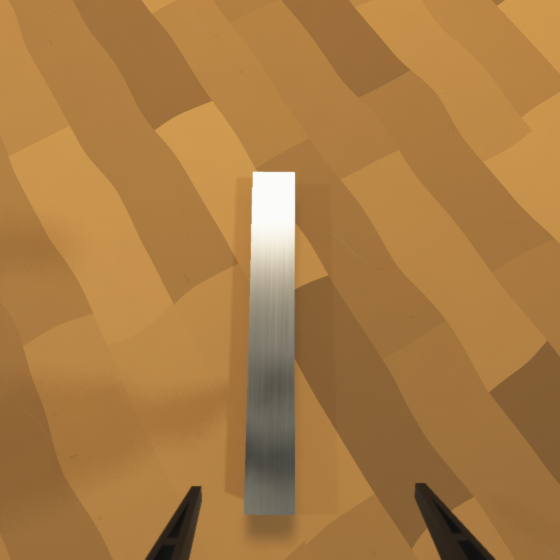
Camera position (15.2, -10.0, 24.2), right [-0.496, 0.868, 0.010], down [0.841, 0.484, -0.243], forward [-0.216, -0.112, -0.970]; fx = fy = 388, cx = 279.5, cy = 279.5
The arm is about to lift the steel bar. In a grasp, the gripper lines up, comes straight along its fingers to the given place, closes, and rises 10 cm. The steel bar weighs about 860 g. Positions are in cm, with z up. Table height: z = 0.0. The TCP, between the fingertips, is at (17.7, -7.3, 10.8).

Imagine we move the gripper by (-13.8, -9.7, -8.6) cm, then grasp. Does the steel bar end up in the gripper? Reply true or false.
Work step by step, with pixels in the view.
Open fingertips: (214, 161) and (320, 160)
Their height above the table: 2.2 cm
Way in: clear.
Between the pads: nothing. They close 0.5 cm to the side of it.
Answer: false
